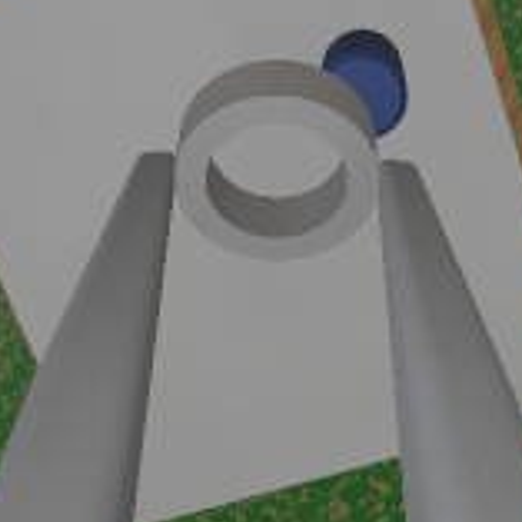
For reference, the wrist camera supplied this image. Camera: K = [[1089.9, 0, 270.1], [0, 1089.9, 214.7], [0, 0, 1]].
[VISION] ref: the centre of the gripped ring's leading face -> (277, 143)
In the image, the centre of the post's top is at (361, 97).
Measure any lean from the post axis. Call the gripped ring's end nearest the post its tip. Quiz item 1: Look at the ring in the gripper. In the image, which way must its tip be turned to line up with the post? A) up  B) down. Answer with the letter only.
B
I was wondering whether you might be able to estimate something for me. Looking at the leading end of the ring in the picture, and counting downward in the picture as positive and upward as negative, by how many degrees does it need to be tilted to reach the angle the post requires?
+21°
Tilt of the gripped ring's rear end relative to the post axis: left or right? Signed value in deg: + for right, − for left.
4
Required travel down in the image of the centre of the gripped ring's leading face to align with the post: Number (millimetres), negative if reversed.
-3.7
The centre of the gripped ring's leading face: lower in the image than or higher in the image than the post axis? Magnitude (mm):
Lower, 3.7 mm
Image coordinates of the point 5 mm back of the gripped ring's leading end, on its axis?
(276, 168)
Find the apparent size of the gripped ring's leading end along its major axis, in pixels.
196 px
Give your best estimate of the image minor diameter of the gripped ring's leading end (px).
161 px
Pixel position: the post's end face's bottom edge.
(360, 135)
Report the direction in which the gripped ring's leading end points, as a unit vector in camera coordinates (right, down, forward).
[0.01, -0.62, 0.78]
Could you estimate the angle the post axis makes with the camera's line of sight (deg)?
11°
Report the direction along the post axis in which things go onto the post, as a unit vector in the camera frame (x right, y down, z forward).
[0.08, -0.30, 0.95]
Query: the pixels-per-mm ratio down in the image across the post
7.7
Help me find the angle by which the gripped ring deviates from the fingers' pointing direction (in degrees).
0°
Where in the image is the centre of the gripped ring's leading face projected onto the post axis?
(361, 114)
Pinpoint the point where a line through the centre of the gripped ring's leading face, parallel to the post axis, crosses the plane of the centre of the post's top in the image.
(283, 124)
